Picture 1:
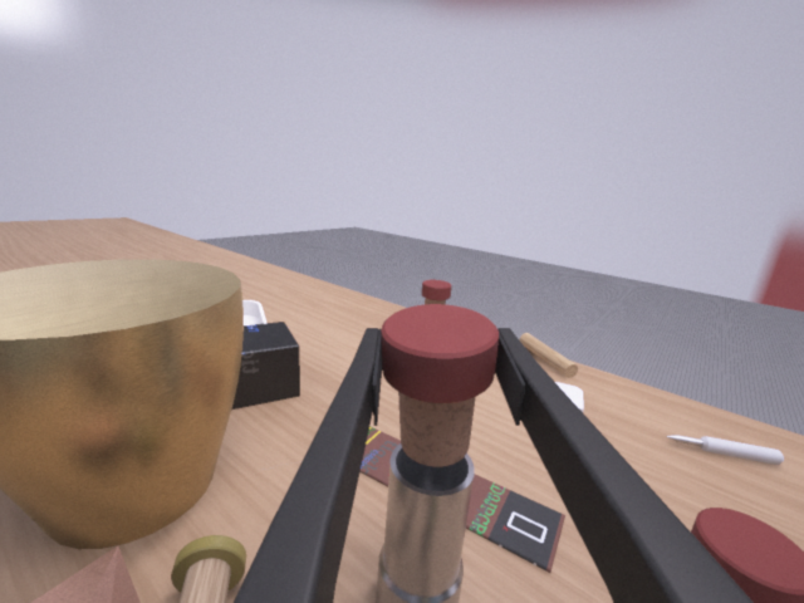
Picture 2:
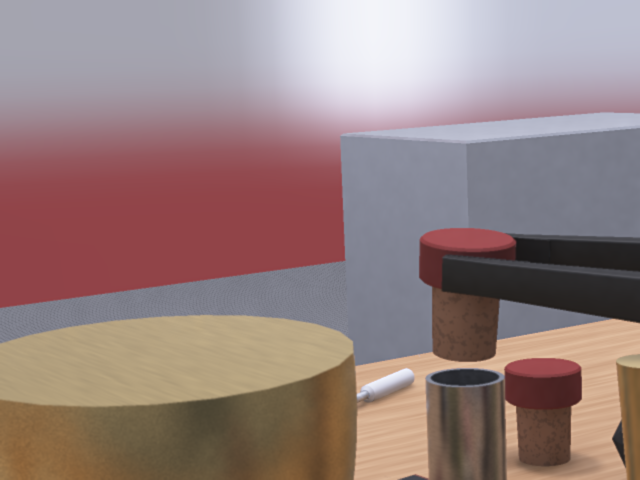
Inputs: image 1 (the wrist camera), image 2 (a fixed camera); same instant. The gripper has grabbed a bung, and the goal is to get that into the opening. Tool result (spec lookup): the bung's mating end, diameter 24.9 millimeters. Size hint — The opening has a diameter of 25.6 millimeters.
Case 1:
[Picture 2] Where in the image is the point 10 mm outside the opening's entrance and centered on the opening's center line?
(464, 350)
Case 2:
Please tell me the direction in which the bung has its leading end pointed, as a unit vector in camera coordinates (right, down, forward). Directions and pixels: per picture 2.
[-0.01, 0.97, 0.23]
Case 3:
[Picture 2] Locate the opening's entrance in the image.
(464, 377)
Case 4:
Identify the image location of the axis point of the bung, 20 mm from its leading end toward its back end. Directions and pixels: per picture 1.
(436, 391)
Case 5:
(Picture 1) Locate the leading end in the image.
(434, 440)
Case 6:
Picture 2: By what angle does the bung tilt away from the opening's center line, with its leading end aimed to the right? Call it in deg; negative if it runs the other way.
-3
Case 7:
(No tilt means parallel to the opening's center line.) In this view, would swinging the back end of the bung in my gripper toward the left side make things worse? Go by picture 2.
No
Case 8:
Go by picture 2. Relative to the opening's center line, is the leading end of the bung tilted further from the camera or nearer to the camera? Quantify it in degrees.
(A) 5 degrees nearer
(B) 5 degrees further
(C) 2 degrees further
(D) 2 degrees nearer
B
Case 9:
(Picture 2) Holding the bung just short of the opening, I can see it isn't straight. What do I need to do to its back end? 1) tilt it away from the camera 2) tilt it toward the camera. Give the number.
1
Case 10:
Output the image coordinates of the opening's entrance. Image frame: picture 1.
(432, 463)
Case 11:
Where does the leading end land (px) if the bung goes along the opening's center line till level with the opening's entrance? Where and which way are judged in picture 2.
(464, 377)
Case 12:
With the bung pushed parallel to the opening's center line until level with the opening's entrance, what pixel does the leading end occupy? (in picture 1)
(432, 463)
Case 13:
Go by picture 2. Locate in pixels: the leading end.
(464, 352)
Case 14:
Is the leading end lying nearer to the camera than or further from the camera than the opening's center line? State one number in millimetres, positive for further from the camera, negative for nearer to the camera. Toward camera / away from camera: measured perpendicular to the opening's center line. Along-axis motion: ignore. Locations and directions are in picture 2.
0
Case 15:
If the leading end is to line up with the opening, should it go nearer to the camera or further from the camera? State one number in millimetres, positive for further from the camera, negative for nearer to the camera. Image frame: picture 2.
0
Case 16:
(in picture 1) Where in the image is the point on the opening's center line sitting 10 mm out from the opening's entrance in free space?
(434, 439)
